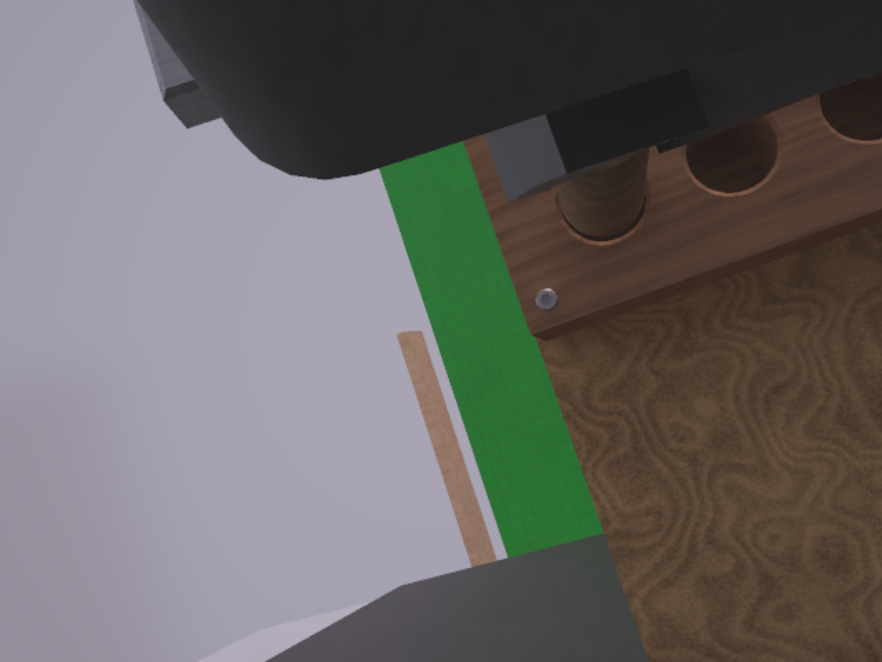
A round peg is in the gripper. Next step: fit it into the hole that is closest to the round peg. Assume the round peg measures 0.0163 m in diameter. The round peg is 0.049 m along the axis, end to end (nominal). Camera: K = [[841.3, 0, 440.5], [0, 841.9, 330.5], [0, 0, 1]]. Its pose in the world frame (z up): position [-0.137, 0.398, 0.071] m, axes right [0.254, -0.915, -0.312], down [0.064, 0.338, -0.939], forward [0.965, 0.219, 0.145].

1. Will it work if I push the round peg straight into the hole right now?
Not yet. Tilt the round peg's tail end 3° left, pivoting on its tip. Then guide it straight in.
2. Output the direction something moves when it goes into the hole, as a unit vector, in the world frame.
[1.00, 0.00, 0.00]
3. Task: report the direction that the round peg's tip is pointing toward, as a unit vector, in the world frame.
[1.00, 0.05, 0.00]
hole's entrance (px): (602, 198)
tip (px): (601, 196)
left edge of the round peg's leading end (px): (560, 197)
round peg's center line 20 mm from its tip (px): (598, 168)
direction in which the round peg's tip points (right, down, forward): [0.21, 0.08, 0.97]
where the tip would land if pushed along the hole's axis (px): (602, 198)
